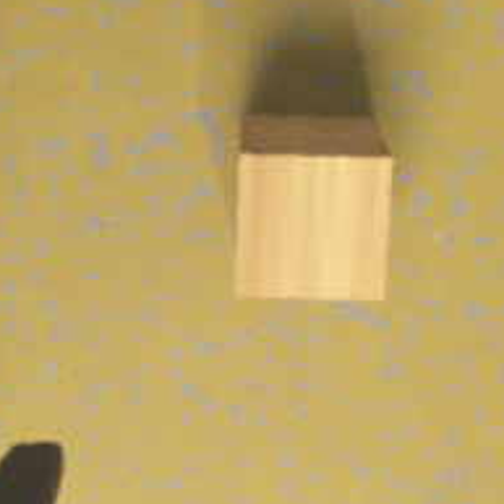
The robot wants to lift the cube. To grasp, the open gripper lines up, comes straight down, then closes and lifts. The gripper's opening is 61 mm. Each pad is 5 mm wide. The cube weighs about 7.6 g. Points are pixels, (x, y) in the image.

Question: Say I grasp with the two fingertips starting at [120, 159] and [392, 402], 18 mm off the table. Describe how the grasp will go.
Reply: It slips out as the fingers close.
